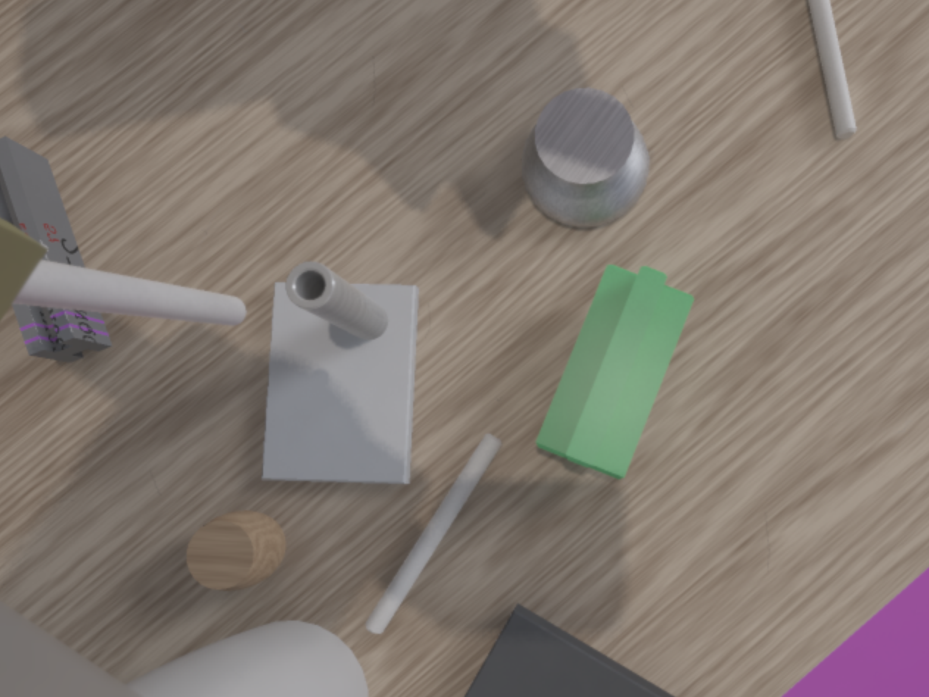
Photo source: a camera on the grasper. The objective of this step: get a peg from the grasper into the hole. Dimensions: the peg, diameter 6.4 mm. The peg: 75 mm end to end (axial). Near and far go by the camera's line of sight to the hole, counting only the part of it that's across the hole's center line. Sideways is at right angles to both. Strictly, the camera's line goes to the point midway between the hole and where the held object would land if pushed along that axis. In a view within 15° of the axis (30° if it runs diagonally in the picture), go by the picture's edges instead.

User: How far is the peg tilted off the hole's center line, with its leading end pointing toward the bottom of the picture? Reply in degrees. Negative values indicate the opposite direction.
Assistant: -7.1

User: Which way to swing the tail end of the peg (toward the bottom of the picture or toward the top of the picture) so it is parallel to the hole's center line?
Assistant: up

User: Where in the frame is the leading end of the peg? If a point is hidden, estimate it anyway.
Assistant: [233, 311]

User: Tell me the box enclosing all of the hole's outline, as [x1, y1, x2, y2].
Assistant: [294, 270, 324, 299]

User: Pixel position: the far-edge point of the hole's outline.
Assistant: [296, 278]

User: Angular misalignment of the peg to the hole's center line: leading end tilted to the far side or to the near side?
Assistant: far side

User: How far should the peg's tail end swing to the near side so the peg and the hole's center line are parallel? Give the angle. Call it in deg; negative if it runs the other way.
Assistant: -6.2

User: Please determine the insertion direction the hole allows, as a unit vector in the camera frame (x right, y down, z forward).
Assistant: [0.01, 0.07, 1.00]

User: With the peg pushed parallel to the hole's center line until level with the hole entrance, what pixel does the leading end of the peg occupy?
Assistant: [292, 335]

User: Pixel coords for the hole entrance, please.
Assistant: [309, 284]

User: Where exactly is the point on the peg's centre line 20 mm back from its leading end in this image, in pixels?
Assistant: [174, 302]

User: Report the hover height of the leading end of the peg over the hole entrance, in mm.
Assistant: 27

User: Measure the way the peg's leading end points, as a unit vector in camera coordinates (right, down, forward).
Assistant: [-0.03, -0.09, 1.00]

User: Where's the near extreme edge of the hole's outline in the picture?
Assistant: [322, 291]
